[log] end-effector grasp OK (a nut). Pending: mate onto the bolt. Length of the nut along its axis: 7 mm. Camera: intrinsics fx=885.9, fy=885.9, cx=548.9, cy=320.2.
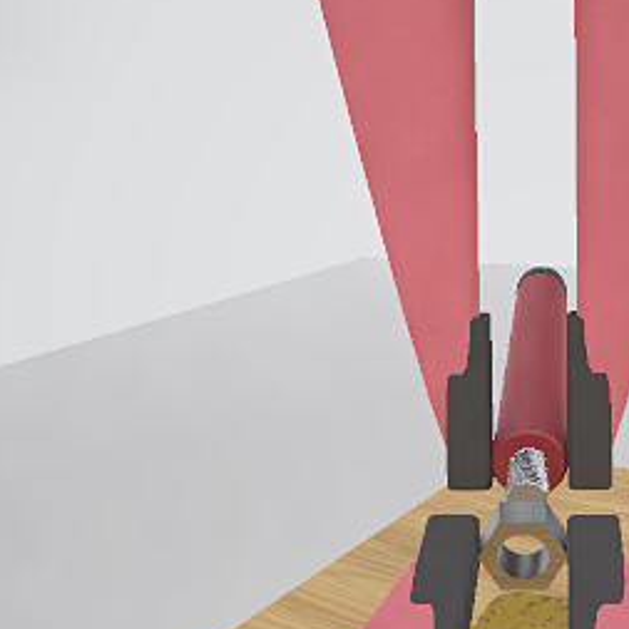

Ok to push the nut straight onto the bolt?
Yes. It's lined up and straight, so guide it straight on.
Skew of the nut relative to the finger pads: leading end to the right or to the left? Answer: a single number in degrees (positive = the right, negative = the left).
0
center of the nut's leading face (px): [524, 533]
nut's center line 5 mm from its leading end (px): [523, 550]
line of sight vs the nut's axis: 34°
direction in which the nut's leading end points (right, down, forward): [0.01, -0.35, 0.94]
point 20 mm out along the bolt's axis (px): [521, 569]
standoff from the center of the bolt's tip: 10.1 mm
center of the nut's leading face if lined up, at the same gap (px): [524, 532]
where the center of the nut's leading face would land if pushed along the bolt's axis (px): [526, 500]
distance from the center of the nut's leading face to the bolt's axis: 0.0 mm
